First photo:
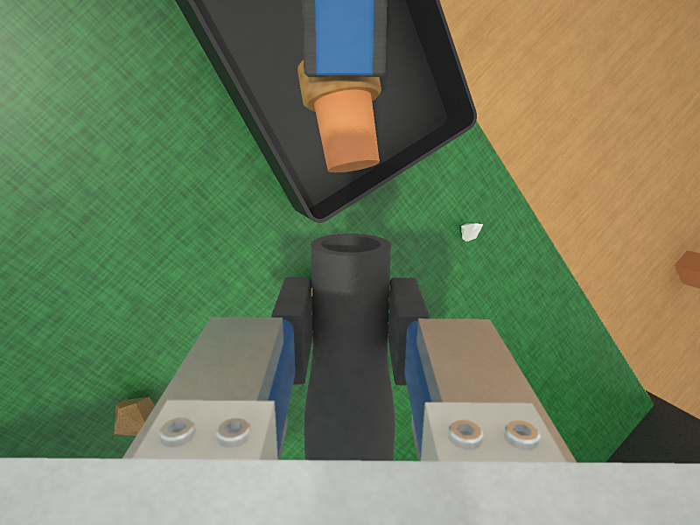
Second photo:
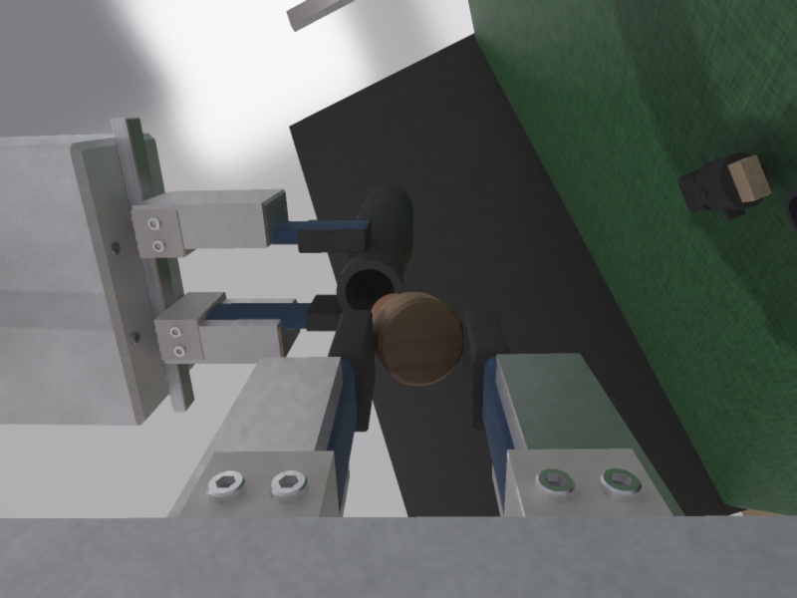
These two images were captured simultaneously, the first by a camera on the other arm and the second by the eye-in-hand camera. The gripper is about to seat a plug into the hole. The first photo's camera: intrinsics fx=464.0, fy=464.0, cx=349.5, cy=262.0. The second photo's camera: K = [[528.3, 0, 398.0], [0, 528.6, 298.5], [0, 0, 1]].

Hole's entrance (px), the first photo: [350, 243]
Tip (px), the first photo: [353, 166]
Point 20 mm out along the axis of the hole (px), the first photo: [351, 173]
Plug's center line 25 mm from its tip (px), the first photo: [339, 81]
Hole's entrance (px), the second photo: [369, 292]
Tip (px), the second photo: [394, 318]
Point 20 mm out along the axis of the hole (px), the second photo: [364, 315]
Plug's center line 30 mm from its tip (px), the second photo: [422, 342]
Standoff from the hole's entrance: 21 mm
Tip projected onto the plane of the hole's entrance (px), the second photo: [396, 294]
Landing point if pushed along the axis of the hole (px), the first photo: [353, 235]

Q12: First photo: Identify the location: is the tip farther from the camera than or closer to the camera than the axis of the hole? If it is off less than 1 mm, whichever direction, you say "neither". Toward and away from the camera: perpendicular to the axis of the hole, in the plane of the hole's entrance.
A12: Farther

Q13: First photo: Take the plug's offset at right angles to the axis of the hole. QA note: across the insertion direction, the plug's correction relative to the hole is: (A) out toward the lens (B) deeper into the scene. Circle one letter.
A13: A

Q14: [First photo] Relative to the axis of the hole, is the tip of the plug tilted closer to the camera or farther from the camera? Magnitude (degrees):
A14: Closer, 16°

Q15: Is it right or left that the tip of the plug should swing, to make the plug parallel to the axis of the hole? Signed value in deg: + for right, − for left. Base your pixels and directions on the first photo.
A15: -10

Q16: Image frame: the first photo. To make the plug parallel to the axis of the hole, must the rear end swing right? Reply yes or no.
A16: Yes

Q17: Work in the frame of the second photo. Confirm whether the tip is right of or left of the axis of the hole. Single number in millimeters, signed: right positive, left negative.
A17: 9
